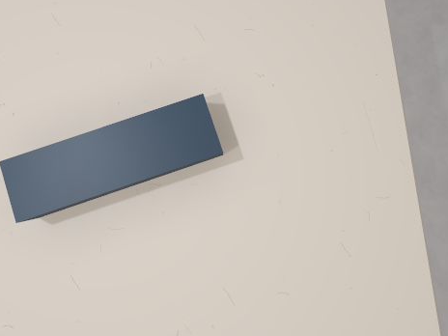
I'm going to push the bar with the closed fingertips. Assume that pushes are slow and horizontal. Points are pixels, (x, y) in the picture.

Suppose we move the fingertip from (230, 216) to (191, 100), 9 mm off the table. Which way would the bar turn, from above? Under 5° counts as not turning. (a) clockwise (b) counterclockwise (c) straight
b
